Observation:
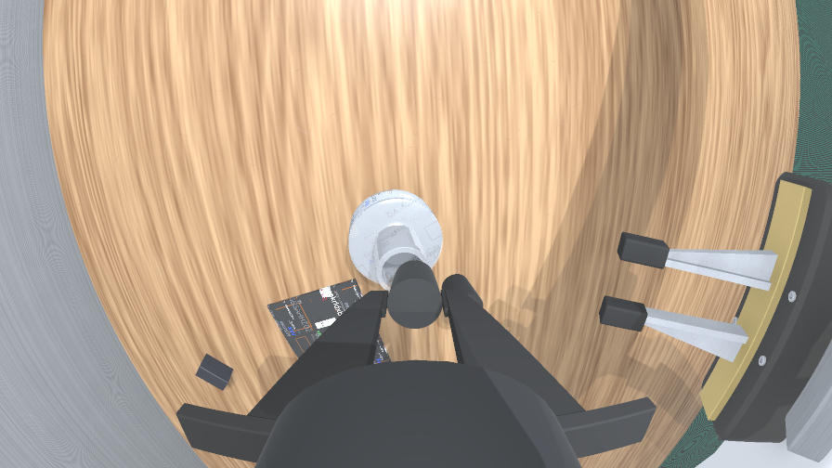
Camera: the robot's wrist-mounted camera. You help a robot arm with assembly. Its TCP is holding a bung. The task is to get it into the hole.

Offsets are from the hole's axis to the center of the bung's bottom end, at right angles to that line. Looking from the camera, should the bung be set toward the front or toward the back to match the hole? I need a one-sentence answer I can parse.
It should be set toward the front.

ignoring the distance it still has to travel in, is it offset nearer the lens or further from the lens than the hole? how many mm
further from the lens, 3.2 mm

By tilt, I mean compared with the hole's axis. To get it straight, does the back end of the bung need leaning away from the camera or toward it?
Away from the camera

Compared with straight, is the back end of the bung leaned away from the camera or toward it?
Toward the camera

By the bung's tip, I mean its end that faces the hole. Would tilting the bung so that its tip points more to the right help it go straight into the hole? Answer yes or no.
no

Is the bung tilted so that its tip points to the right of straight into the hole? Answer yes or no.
yes
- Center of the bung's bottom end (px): (414, 279)
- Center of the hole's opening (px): (403, 272)
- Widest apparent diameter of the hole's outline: 43 px
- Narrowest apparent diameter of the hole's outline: 38 px
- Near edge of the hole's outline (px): (397, 253)
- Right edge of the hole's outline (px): (424, 266)
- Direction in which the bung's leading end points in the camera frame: [-0.01, -0.21, 0.98]
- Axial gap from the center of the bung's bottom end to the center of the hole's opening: 0.0063 m
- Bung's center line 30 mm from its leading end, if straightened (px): (423, 308)
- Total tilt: 13 degrees
